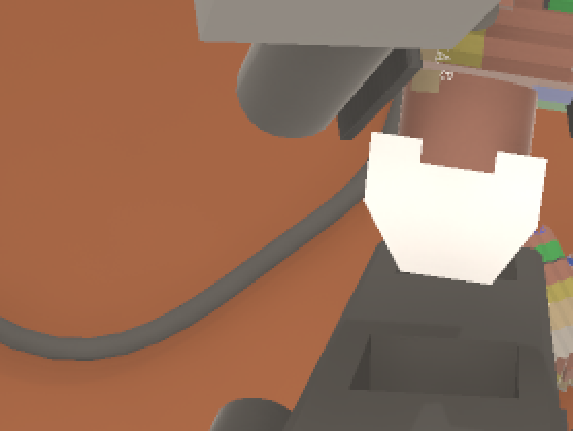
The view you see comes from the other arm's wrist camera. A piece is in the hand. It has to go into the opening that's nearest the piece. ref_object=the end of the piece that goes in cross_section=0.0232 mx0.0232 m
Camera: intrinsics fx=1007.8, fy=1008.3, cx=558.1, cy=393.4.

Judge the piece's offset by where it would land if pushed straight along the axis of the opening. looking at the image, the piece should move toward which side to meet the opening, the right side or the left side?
the left side

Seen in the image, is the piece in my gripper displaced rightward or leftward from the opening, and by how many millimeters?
Rightward, 0.9 mm

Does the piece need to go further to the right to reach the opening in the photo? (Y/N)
N

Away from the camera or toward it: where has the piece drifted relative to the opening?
Away from it

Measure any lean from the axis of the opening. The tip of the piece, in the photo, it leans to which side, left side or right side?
left

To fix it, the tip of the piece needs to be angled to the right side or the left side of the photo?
It needs to be angled to the right side.

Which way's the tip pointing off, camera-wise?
Toward the camera.

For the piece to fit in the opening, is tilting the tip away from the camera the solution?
Yes

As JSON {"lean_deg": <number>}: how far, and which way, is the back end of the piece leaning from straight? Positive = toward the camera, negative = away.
{"lean_deg": -11}
